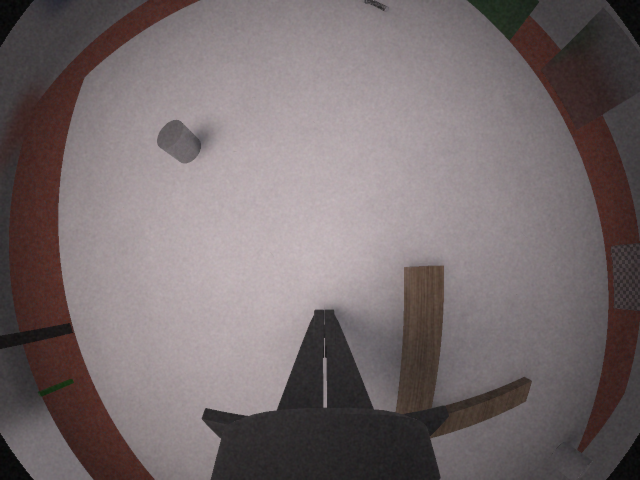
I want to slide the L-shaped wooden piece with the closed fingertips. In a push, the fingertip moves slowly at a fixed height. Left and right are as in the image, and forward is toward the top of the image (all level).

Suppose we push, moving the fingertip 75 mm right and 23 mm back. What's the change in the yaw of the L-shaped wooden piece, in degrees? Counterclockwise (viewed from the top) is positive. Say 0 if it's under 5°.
-11
